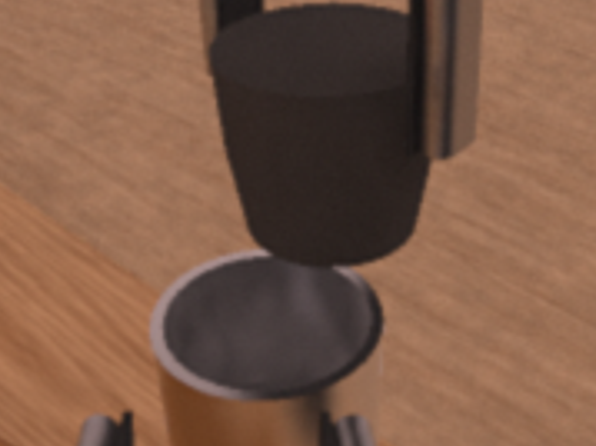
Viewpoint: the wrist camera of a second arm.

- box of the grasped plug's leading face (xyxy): [246, 173, 416, 268]
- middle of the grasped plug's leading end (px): (331, 217)
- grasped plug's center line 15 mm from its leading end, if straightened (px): (329, 129)
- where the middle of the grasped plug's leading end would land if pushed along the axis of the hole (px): (332, 272)
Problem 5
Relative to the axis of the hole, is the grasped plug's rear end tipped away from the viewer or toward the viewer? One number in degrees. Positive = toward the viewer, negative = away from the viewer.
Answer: 0.0
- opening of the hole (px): (266, 317)
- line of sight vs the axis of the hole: 49.9°
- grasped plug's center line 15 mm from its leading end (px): (329, 129)
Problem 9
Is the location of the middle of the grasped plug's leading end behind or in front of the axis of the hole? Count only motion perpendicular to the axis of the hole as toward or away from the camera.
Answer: behind
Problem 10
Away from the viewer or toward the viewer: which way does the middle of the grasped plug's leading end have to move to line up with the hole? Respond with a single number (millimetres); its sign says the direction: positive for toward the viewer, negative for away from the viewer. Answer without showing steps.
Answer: 10.2
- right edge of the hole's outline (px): (370, 313)
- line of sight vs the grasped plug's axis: 56.0°
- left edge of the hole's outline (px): (162, 321)
